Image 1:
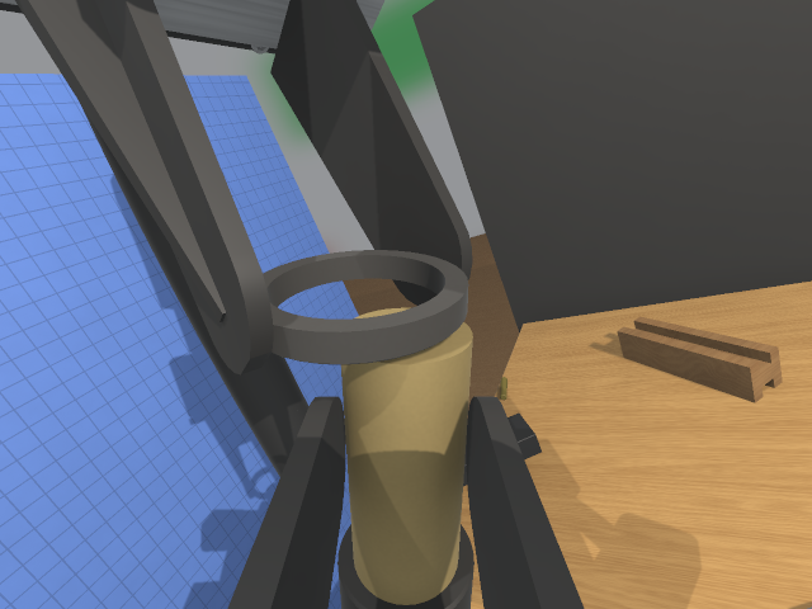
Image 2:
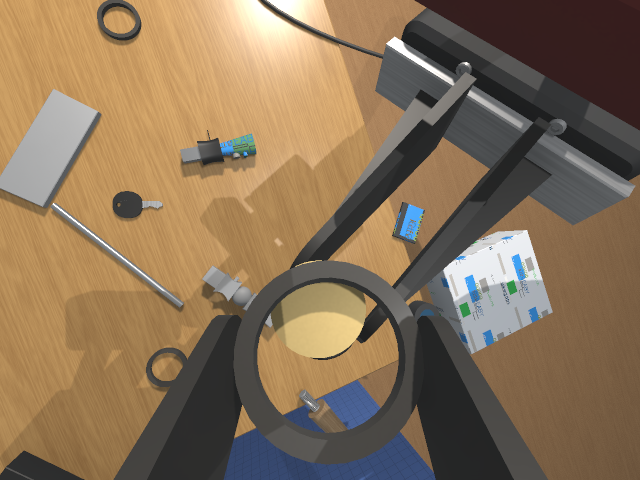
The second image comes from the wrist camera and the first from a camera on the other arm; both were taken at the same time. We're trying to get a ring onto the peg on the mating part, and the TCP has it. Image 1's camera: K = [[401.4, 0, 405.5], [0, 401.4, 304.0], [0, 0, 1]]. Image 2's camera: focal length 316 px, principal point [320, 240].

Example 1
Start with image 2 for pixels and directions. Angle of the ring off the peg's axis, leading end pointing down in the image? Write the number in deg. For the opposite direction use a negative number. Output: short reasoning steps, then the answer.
Leading end at [328, 352]
10 mm back along its center line: [331, 353]
If it were straight, that would be at [328, 354]
The difference has a component of 1.2 px up in the image
At about 5.78 px/mm, that's 1.2 / 5.78 = 0.2 mm
Its back end leans asin(0.2 / 10) = 1° that way, so its leading end points down in the image
Final answer: 1
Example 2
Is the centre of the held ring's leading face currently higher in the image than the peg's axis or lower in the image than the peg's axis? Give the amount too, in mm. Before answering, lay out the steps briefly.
Leading end at [328, 352], peg at [318, 307]
Gap along the axis ≈ 2.1 mm
Pushed straight on, it lands at [328, 351]
Its miss has a component of 44.7 px down in the image
Scale that way ≈ 4.62 px/mm
Offset = 44.7 / 4.62 = 9.7 mm
Final answer: 9.7 mm lower
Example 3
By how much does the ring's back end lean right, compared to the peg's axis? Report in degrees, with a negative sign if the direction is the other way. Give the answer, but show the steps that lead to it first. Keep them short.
Leading end at [328, 352]
10 mm back along its center line: [331, 353]
If it were straight, that would be at [328, 354]
The difference has a component of 3.1 px right
At about 5.45 px/mm, that's 3.1 / 5.45 = 0.6 mm
Its back end leans asin(0.6 / 10) = 3° that way, so its leading end points left
Final answer: 3
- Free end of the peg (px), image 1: [405, 331]
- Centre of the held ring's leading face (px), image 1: [359, 308]
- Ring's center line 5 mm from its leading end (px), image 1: [357, 281]
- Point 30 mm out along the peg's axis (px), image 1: [405, 136]
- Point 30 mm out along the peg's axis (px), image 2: [310, 285]
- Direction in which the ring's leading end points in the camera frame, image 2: [-0.03, 0.32, 0.95]
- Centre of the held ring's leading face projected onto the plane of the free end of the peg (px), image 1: [360, 318]
